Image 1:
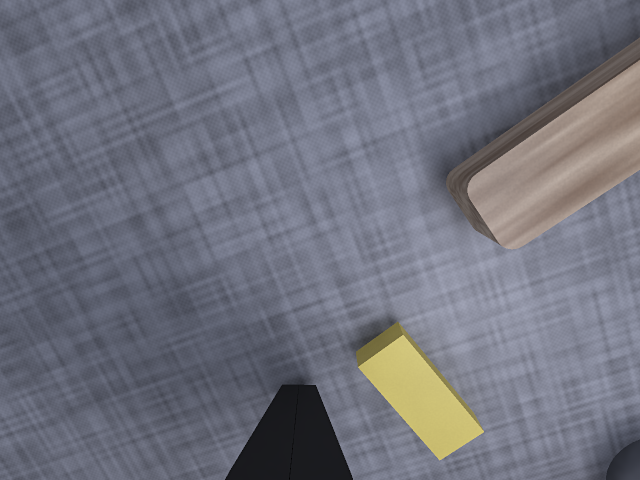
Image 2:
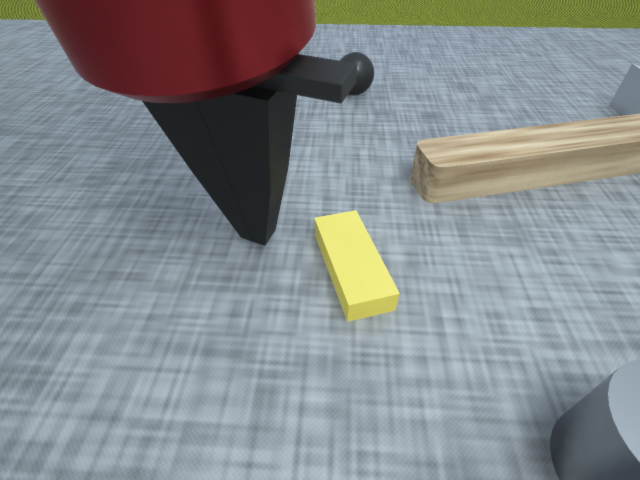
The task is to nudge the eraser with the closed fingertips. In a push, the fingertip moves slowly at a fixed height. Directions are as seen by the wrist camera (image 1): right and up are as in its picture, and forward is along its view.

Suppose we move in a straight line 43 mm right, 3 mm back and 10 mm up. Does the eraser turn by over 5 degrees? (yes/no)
yes
